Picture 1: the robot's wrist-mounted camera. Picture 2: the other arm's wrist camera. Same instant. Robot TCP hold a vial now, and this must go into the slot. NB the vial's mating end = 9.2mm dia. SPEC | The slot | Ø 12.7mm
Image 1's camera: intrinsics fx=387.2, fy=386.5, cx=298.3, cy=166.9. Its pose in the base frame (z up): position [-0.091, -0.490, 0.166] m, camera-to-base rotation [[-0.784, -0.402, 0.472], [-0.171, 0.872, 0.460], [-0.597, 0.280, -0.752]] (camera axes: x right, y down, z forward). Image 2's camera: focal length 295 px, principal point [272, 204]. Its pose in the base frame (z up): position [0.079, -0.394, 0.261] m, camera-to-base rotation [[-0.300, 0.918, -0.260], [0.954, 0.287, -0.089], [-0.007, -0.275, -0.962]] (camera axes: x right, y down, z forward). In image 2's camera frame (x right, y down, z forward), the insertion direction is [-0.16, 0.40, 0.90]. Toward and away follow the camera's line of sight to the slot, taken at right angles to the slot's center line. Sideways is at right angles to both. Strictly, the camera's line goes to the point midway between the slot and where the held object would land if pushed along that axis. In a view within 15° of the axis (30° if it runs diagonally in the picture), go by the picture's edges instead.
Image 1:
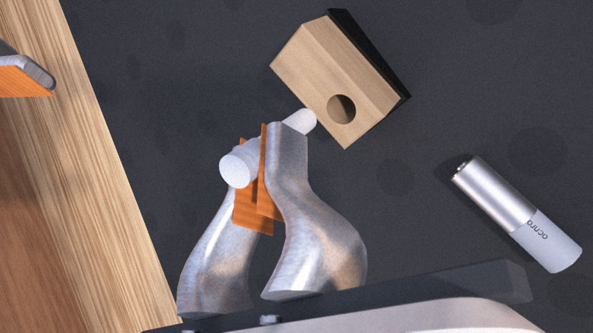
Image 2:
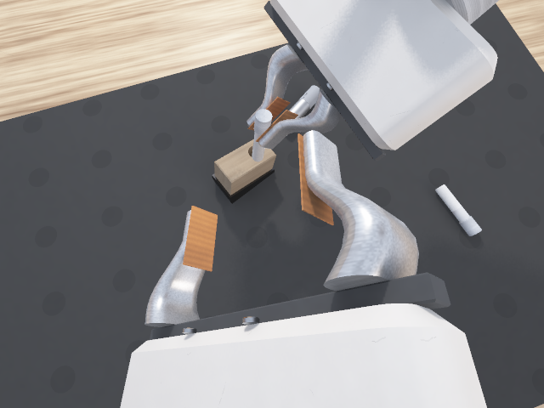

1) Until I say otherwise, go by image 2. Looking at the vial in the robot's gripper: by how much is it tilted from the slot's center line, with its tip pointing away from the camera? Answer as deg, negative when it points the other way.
-1
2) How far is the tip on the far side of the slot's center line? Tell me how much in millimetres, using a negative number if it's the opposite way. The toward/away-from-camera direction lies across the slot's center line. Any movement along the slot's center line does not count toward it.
-10.8
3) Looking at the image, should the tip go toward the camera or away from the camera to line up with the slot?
away
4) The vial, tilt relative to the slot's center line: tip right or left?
right
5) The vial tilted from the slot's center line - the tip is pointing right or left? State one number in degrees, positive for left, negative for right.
-2
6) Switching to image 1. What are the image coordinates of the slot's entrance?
[341, 109]
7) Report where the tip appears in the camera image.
[307, 118]
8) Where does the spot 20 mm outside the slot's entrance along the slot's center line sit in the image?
[319, 128]
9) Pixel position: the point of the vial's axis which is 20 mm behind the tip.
[282, 136]
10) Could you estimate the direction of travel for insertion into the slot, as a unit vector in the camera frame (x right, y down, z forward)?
[0.46, -0.45, 0.76]
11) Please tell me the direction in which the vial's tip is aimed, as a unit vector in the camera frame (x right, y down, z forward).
[0.45, -0.42, 0.78]
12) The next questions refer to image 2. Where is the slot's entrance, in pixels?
[255, 151]
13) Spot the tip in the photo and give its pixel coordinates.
[257, 157]
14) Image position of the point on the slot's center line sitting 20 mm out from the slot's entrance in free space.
[258, 137]
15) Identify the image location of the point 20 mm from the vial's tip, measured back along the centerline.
[259, 142]
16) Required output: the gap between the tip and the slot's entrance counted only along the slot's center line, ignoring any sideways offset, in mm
8.9
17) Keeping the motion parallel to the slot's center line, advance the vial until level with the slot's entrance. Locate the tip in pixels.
[256, 163]
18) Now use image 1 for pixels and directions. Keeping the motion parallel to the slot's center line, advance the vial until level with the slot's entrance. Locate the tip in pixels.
[316, 111]
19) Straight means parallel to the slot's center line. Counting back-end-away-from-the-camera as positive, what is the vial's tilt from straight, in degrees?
-2 degrees
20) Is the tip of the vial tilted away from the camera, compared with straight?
Yes
